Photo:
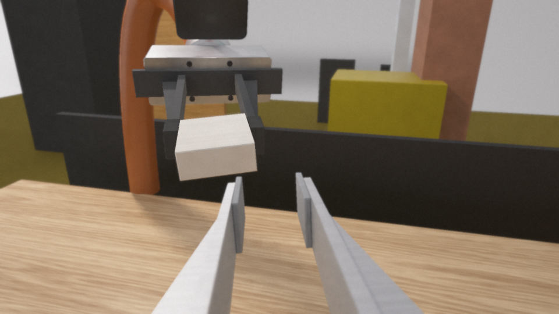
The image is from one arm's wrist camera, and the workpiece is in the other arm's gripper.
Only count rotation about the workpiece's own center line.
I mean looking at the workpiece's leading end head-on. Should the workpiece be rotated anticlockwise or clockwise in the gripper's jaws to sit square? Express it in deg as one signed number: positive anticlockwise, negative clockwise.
-4
